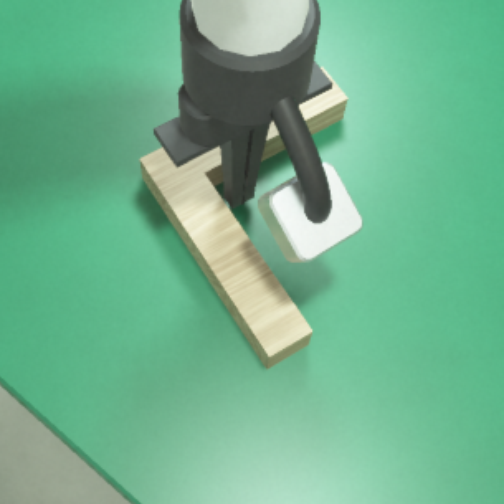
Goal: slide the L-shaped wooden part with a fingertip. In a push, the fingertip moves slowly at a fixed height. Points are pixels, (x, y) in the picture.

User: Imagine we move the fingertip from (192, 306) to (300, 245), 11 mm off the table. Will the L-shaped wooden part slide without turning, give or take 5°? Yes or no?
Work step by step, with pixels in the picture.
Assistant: In the picture, it goes mostly right.
The center of mass is at (240, 196).
The push's line passes below the center of mass.
Pushing right, below the center of mass, turns it counterclockwise.
Answer: No
